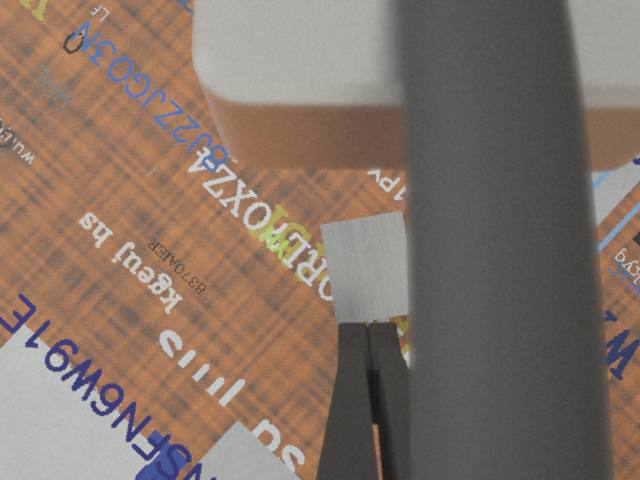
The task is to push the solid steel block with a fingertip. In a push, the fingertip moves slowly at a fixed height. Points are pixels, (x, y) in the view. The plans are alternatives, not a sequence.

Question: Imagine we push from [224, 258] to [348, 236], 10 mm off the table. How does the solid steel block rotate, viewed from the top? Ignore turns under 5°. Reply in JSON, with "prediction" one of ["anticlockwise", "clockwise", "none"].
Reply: {"prediction": "clockwise"}

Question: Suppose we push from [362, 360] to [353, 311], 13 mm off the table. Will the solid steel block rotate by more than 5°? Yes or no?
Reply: Yes

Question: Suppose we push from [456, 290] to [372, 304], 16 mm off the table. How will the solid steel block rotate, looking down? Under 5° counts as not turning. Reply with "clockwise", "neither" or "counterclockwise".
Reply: clockwise
